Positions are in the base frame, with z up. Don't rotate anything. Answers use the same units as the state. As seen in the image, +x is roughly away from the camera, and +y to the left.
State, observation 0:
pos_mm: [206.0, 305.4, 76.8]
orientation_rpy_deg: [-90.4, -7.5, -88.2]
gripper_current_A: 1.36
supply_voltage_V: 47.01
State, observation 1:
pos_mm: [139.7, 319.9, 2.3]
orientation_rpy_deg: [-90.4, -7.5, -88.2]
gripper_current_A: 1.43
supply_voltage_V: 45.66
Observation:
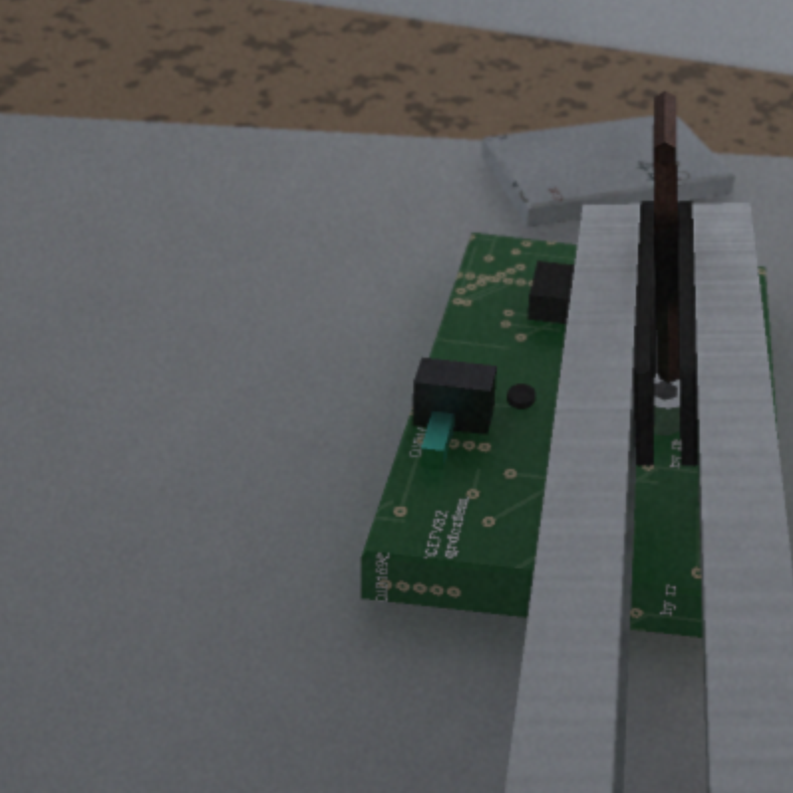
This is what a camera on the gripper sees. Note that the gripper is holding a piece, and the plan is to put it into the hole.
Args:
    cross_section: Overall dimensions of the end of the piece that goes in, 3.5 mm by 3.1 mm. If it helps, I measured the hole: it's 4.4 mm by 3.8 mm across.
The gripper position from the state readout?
[139.7, 319.9, 2.3]
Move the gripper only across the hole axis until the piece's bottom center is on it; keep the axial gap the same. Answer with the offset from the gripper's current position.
[6.0, 0.0, 0.0]
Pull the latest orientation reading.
[-90.4, -7.5, -88.2]
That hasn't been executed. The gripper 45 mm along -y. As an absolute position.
[139.7, 274.9, 2.3]
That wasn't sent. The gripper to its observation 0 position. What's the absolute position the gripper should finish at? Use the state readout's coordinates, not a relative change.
[206.0, 305.4, 76.8]
